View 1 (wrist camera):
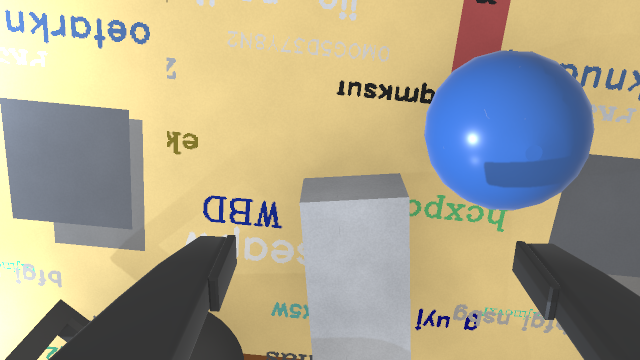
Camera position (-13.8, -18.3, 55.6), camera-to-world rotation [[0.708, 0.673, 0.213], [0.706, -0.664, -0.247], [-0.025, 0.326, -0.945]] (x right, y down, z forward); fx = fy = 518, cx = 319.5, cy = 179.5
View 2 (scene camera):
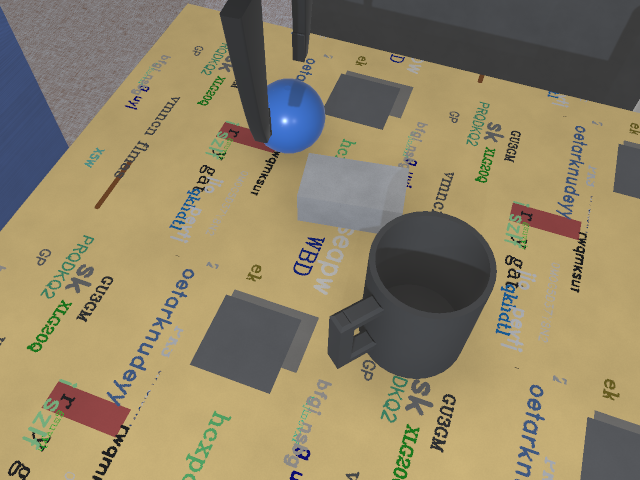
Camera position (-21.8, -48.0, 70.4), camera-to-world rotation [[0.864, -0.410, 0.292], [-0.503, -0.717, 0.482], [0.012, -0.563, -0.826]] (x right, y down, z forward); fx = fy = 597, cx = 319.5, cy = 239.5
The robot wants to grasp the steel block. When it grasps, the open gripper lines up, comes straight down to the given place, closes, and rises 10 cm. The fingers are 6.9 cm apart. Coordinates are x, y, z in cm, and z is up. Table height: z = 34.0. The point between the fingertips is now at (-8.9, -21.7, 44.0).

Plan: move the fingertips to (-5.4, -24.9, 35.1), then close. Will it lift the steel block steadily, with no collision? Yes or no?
Yes

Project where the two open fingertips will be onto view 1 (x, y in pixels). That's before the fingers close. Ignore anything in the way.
(281, 255) and (438, 258)
